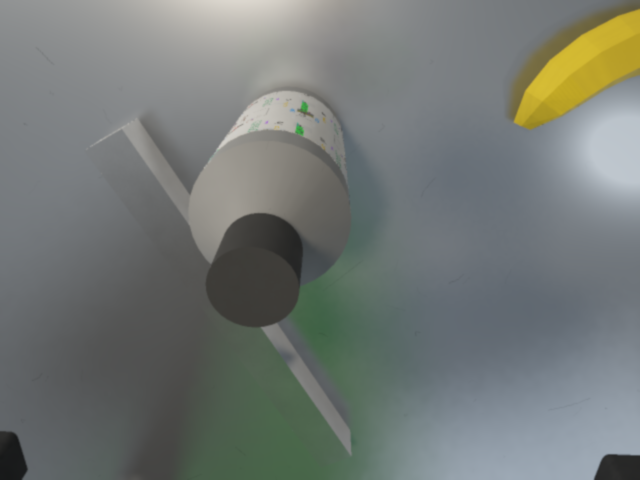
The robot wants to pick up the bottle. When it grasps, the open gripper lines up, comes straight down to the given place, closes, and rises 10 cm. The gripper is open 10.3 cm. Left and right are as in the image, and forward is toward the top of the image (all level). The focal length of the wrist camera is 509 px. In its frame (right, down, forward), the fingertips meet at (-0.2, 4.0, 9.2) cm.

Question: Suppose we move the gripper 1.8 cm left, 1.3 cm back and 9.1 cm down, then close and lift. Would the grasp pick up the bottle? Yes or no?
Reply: Yes

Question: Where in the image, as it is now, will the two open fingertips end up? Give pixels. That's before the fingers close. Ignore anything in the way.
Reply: (120, 268) and (412, 279)
